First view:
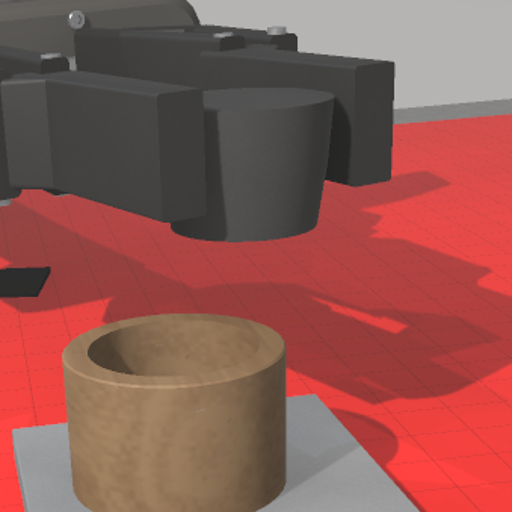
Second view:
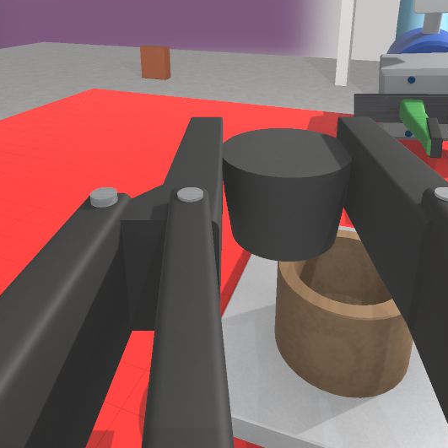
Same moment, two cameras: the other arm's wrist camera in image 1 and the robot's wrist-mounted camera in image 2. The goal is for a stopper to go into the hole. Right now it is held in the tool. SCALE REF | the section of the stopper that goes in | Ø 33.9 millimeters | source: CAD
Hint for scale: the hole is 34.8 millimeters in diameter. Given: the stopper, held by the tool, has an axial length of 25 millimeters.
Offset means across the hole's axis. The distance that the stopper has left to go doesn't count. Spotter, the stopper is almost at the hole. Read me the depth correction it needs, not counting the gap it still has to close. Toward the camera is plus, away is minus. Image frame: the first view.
+19.1 mm

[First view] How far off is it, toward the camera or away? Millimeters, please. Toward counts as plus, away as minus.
-19.1 mm

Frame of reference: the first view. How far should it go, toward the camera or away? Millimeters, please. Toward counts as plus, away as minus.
+19.1 mm

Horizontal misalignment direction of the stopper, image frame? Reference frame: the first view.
right
